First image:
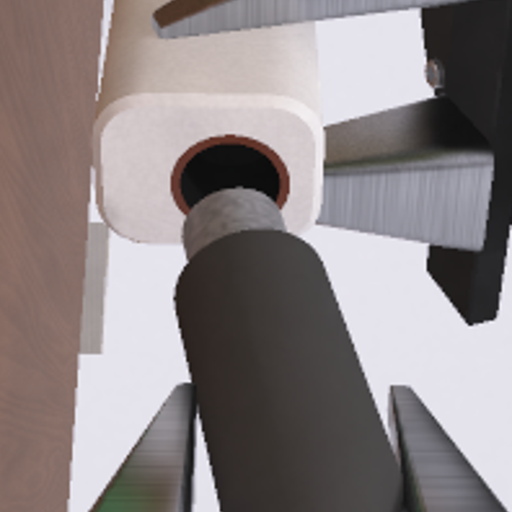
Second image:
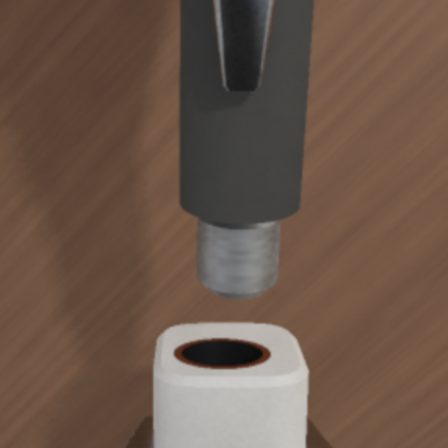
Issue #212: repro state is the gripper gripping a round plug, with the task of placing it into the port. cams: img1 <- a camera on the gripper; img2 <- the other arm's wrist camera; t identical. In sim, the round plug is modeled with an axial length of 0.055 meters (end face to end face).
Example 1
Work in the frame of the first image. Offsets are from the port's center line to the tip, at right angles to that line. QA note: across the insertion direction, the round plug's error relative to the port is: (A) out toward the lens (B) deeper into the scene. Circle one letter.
A

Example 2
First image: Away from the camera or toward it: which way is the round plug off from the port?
toward

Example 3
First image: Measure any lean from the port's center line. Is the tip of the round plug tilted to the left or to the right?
The tip is tilted to the left.

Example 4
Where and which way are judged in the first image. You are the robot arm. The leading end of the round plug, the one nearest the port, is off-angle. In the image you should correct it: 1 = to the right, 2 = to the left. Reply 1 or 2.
1
